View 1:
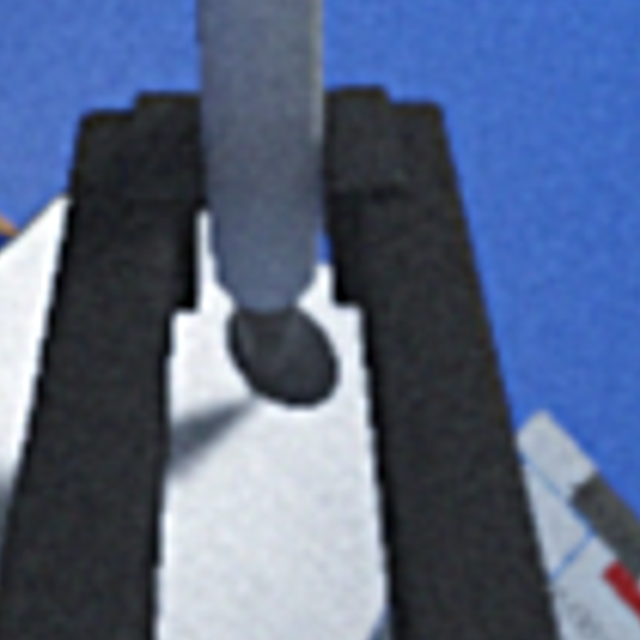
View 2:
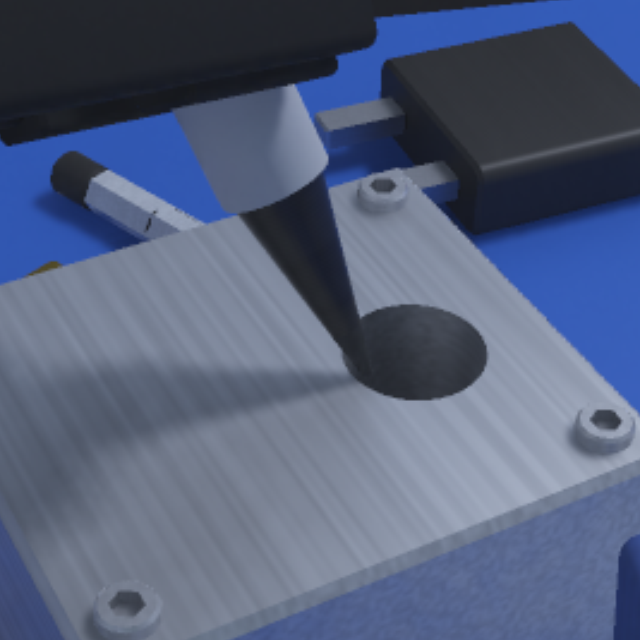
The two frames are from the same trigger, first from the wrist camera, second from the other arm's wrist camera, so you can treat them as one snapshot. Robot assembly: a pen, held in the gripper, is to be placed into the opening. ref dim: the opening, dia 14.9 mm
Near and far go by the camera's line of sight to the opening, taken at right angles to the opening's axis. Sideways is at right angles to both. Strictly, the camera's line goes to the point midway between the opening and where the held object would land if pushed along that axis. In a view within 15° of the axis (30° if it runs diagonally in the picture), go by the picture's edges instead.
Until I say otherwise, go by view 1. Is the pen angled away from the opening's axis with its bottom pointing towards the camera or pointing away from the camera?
Away
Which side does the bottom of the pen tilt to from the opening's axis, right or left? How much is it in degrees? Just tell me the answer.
Right, 23 deg
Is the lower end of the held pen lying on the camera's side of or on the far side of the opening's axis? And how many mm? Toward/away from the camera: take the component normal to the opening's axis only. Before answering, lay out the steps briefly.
View 1: bottom at (268, 390), opening at (282, 351)
View 2: bottom at (367, 373), opening at (414, 350)
Let g be the gap along the axis, d the offset away from view 1's camera, and s the offset to the right in view 1
s ≈ 1.6 mm
In view 1 it looks -4.0 mm out along the axis: 0.71 g + 0.71 d = -4.0
In view 2 it looks -4.5 mm across the axis (right is positive): 0.87 d + 0.5 s = -4.5
Solving: g = 0.5 mm, d = -6.1 mm
=> Camera's side, 6.1 mm
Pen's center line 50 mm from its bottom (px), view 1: (260, 67)
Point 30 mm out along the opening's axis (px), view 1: (424, 188)
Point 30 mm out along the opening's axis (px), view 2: (433, 90)
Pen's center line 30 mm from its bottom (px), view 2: (236, 102)
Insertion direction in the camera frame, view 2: [-0.03, 0.70, 0.71]
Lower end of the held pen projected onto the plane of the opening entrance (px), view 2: (367, 376)
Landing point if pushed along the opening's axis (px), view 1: (266, 392)
